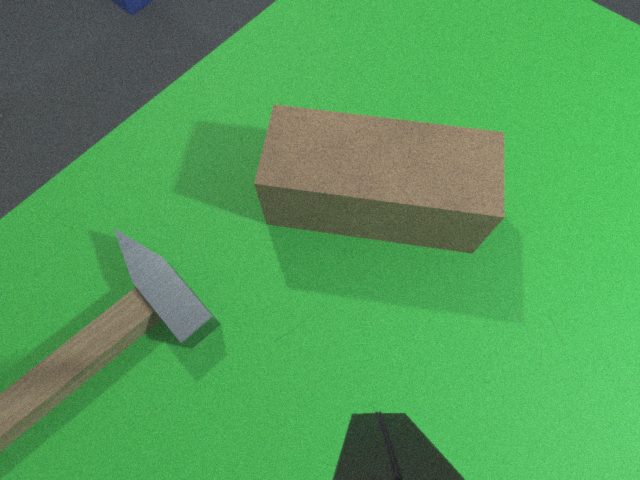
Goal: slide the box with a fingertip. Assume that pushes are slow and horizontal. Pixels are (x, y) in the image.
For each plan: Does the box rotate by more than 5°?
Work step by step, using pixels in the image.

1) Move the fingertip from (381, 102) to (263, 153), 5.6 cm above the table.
Center of mass: (376, 181)
Looking along the push, its line passes 4.9 cm right of the center of mass.
Pushing on the right turns it counterclockwise.
Answer: Yes
